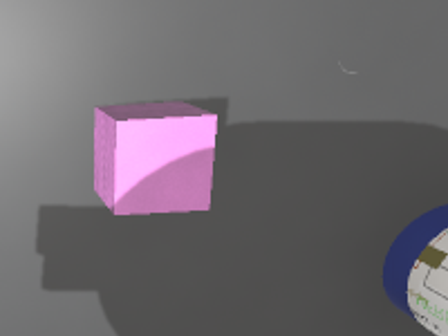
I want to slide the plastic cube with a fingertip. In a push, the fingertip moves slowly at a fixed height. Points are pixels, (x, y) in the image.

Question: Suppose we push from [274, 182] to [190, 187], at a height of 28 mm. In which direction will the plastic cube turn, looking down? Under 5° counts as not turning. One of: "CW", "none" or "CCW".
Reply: CW

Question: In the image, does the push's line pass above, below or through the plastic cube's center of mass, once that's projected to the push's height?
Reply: Below it

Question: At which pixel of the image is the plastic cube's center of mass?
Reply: [149, 155]

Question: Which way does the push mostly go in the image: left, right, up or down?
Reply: left
